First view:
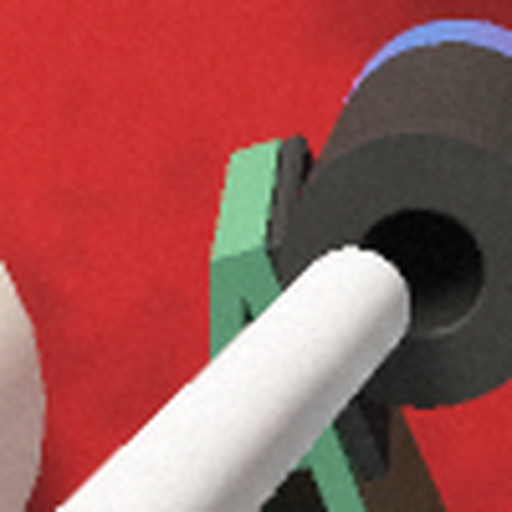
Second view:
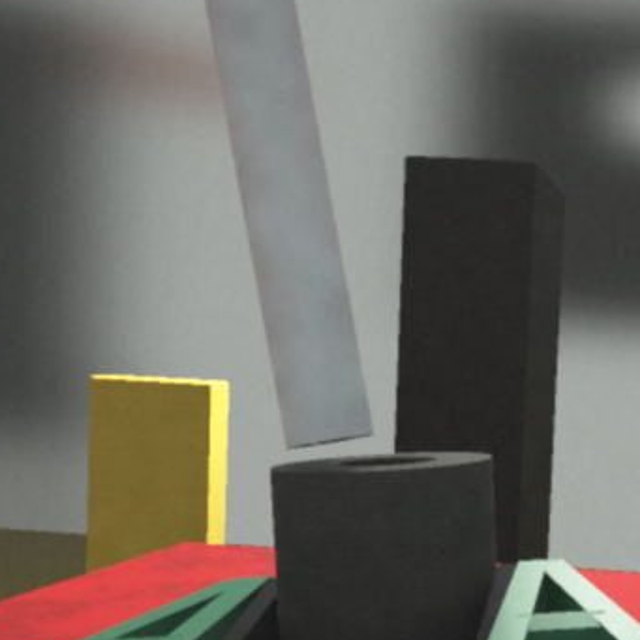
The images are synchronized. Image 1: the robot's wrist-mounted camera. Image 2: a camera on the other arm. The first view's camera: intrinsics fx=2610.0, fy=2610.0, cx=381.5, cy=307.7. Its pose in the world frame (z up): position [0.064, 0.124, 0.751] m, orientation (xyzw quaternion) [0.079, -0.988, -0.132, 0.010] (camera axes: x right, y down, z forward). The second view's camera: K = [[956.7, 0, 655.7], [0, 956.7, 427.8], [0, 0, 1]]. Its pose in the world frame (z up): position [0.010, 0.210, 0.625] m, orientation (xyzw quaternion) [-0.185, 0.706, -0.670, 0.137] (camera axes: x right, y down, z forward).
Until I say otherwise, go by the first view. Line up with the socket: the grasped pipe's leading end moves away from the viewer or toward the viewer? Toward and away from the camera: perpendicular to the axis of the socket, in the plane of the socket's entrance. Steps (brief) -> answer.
The first view: tip at (354, 304), socket at (420, 272)
The second view: tip at (331, 441), socket at (384, 461)
Let g be the gap along the axis, d the offset away from the first view's camera, and s the offset to the right in the first view
s ≈ -2.8 mm
In the first view it looks 2.5 mm out along the axis: 0.27 g + 0.96 d + 0.04 s = 2.5
In the second view it looks 1.6 mm out along the axis: 1.0 g - 0.05 d - 0.06 s = 1.6
Solving: g = 1.5 mm, d = 2.3 mm
Answer: Toward
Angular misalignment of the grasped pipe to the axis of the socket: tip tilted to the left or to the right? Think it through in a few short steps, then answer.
Tip at (354, 304)
30 mm back along its center line: (177, 495)
If it were straight, that would be at (284, 502)
The difference has a component of 104.6 px to the left
At about 23.99 px/mm, that's 104.6 / 23.99 = 4.4 mm
Its tail end leans asin(4.4 / 30) = 8° that way, so its tip points to the right
Answer: Right
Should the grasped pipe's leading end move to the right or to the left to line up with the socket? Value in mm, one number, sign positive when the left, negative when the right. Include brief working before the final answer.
Tip at (354, 304), socket at (420, 272)
Gap along the axis ≈ 1.6 mm
Pushed straight in, it lands at (357, 296)
Its miss has a component of 52.6 px to the left
Scale that way ≈ 18.87 px/mm
Offset = 52.6 / 18.87 = 2.8 mm
Answer: -2.8
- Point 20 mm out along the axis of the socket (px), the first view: (388, 388)
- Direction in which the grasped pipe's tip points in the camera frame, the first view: [0.24, -0.27, 0.93]
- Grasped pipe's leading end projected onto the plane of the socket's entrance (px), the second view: (332, 463)
